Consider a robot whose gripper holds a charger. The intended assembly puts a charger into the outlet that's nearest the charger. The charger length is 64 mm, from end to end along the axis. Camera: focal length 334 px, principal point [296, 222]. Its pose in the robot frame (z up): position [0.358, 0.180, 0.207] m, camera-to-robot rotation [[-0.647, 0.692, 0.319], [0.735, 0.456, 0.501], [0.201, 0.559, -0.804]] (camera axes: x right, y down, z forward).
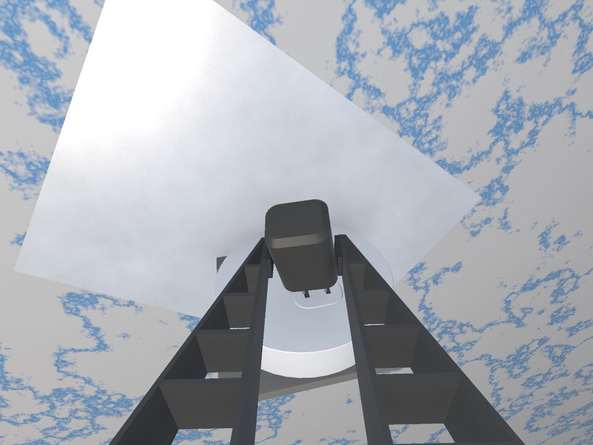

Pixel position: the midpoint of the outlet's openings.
[316, 290]
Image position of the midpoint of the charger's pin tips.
[314, 288]
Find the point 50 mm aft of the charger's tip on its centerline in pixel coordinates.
[300, 237]
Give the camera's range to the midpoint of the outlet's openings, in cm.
20.2 cm
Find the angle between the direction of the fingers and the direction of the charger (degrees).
72°
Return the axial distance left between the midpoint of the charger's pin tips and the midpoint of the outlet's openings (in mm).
3.6 mm
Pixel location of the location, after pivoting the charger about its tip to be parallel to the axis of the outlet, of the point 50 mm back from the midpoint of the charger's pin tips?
[313, 217]
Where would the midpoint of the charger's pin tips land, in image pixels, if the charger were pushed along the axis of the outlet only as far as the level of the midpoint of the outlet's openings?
[314, 292]
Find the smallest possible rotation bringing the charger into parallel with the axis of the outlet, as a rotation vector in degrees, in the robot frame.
[9, -10, -10]
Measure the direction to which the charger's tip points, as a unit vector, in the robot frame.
[0.56, 0.79, -0.23]
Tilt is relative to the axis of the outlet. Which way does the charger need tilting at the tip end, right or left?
Left
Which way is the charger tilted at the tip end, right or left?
Right
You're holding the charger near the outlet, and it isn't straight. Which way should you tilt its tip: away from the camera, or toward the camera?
toward
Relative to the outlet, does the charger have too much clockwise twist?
Yes.
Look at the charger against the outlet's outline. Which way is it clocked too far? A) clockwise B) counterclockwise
A
